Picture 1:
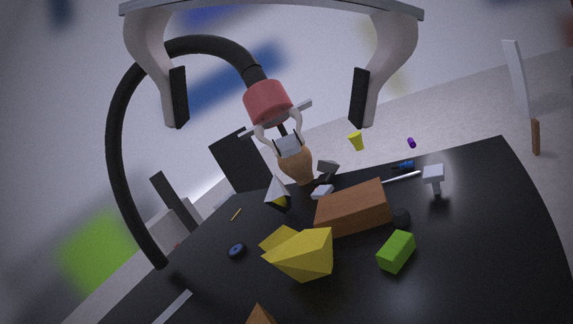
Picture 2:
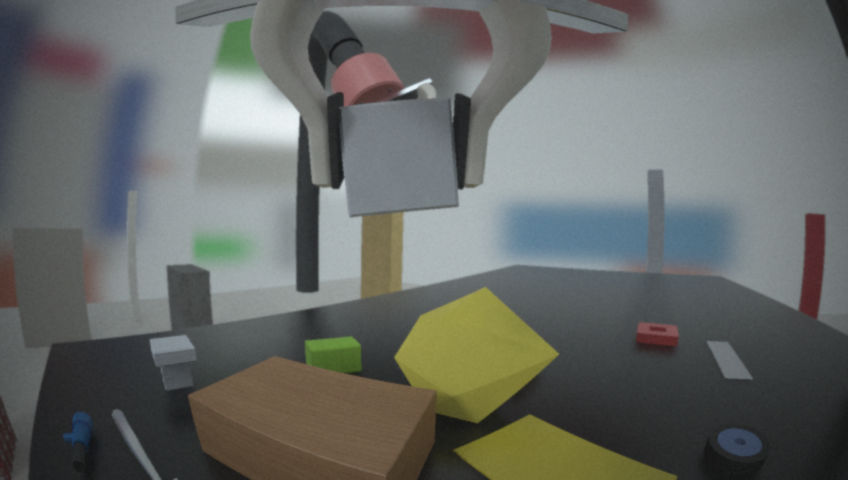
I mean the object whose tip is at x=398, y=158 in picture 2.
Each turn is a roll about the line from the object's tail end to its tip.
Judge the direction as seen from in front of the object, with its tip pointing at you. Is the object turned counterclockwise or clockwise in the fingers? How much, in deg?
5.6 degrees clockwise
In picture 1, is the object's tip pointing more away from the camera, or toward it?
toward
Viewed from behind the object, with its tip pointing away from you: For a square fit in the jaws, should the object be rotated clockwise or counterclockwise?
clockwise
